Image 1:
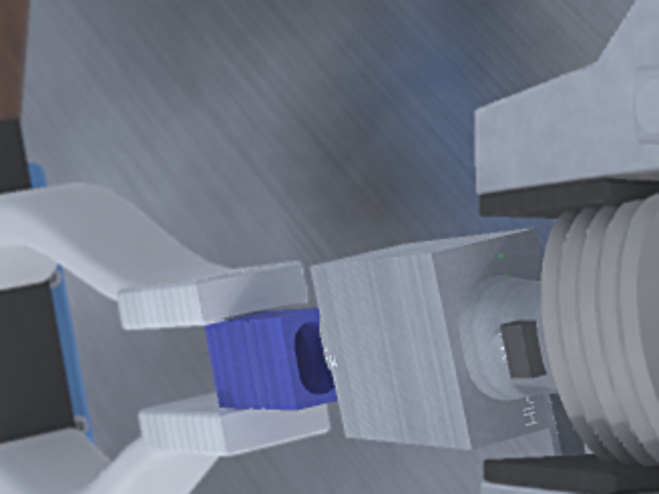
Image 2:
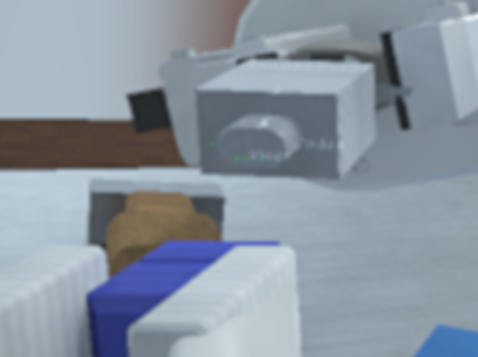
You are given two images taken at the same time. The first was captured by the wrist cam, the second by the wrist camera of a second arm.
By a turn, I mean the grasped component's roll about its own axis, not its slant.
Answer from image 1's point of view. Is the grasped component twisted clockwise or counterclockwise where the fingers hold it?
counterclockwise
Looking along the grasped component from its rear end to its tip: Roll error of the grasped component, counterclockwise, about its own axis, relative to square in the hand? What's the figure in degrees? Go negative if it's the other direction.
12
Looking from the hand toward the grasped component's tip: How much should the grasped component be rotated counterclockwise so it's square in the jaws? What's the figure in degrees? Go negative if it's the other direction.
-12
